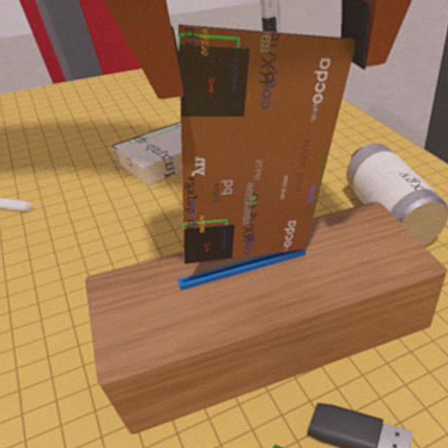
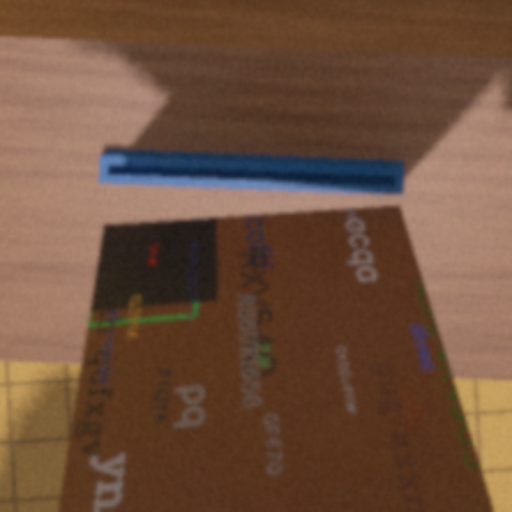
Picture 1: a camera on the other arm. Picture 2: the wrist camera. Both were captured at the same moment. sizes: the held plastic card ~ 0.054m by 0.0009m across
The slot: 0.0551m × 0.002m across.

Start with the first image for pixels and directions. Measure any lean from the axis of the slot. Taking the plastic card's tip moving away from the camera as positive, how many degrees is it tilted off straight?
4°
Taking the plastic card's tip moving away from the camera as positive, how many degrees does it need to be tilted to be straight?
-4°
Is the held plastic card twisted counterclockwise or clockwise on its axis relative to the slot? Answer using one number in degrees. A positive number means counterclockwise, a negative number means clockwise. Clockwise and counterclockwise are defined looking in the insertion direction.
-1
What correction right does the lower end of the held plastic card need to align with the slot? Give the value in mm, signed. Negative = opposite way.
-2.4
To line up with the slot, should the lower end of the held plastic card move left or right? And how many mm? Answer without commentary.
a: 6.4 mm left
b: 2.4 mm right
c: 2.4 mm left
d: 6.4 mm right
c
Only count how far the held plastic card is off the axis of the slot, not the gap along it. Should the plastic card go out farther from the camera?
Yes
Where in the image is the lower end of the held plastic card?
[247, 255]
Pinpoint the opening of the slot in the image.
[243, 264]
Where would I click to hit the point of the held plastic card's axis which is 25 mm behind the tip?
[253, 208]
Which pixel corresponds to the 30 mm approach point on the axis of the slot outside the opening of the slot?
[235, 206]
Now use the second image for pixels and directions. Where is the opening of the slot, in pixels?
[251, 175]
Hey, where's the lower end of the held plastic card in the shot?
[256, 215]
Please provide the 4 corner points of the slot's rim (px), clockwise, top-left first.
[109, 164], [394, 175], [393, 186], [109, 174]
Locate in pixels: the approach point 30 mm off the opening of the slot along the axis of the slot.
[230, 288]
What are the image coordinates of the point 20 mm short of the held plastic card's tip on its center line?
[263, 308]
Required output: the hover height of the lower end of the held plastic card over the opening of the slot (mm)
6.9
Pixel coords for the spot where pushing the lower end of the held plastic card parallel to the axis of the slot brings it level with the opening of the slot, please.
[260, 192]
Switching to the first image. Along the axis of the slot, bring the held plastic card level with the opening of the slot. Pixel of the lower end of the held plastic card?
[249, 267]
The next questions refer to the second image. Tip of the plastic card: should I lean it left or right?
Right.
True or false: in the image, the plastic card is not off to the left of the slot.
True
